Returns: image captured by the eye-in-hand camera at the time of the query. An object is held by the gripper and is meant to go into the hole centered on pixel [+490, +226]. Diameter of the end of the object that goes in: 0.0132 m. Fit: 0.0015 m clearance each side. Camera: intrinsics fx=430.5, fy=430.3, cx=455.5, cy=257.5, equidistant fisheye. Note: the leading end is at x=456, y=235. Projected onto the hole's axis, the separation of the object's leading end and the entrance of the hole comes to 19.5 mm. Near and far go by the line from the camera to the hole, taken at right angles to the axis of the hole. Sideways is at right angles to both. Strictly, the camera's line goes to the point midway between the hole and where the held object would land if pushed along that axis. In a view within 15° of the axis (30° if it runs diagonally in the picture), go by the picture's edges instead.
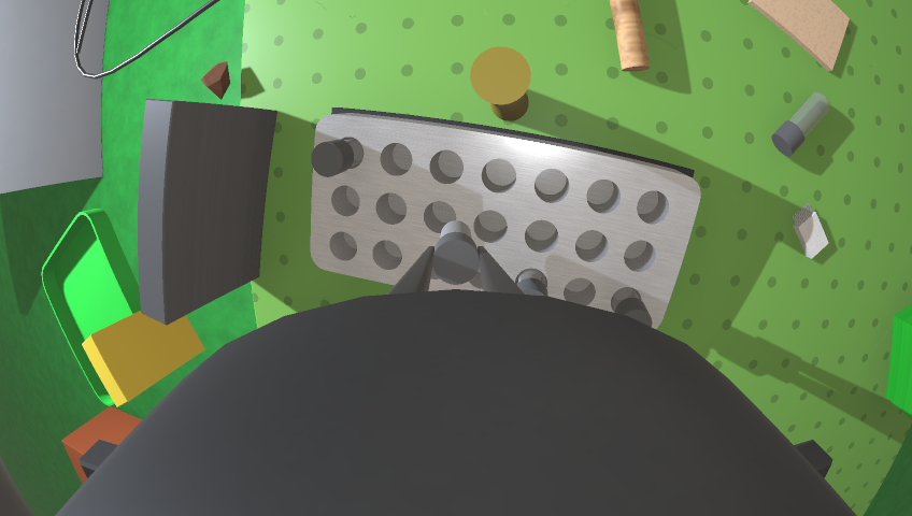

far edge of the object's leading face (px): x=450, y=247
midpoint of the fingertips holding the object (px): x=456, y=250
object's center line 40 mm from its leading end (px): x=456, y=259
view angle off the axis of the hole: 17 degrees
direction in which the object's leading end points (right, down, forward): [0.00, -0.27, 0.96]
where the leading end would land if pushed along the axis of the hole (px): x=463, y=223
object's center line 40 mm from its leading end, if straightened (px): x=435, y=268
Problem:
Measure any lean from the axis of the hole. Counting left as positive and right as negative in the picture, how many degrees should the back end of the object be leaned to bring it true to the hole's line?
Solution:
7°
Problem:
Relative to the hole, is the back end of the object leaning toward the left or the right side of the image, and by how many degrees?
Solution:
Toward the right side, 7 degrees
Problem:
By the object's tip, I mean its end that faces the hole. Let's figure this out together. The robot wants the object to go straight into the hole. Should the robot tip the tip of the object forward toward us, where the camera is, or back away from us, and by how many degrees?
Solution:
Forward toward us, 9 degrees.
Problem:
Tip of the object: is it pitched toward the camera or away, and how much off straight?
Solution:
Away, 9°
